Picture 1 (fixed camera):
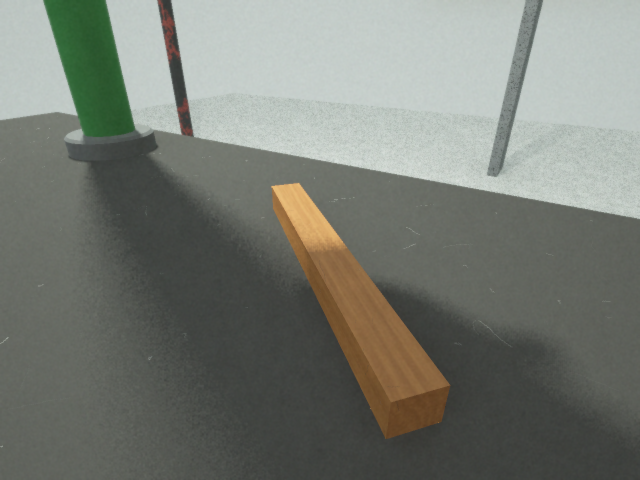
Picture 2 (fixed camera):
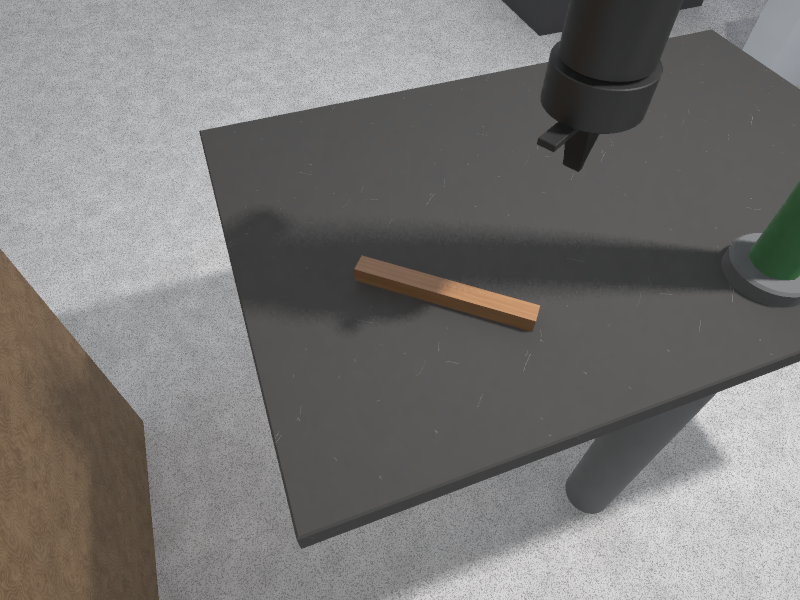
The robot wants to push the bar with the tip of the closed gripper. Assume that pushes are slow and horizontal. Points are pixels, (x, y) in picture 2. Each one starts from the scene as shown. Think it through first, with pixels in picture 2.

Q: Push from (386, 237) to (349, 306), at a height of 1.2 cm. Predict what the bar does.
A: Center of mass: (444, 292)
Looking along the push, its line passes 8.2 cm right of the center of mass.
Pushing on the right turns it counterclockwise.
Answer: It slides, and turns counterclockwise by about 30° (seen from above).

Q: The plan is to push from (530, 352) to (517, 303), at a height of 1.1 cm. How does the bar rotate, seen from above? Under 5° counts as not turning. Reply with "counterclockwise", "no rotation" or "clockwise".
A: Center of mass: (444, 292)
Looking along the push, its line passes 7.1 cm right of the center of mass.
Pushing on the right turns it counterclockwise.
Answer: counterclockwise

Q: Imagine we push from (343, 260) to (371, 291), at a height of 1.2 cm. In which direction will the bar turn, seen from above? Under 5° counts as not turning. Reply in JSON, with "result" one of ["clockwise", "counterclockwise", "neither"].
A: Center of mass: (444, 292)
Looking along the push, its line passes 6.0 cm right of the center of mass.
Pushing on the right turns it counterclockwise.
Answer: {"result": "counterclockwise"}

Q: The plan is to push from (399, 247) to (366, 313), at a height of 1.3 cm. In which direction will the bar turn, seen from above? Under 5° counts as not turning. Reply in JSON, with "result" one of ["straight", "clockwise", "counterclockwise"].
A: Center of mass: (444, 292)
Looking along the push, its line passes 6.3 cm right of the center of mass.
Pushing on the right turns it counterclockwise.
Answer: {"result": "counterclockwise"}
